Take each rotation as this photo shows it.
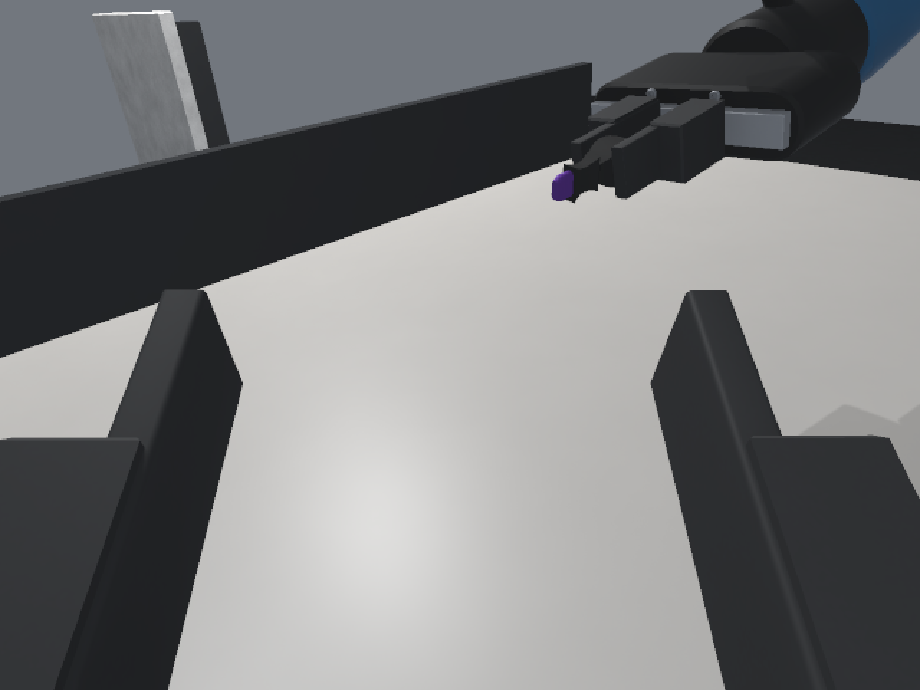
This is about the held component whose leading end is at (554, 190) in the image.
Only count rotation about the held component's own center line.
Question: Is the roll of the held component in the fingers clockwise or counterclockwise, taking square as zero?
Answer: clockwise

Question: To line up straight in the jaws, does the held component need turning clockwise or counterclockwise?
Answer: counterclockwise
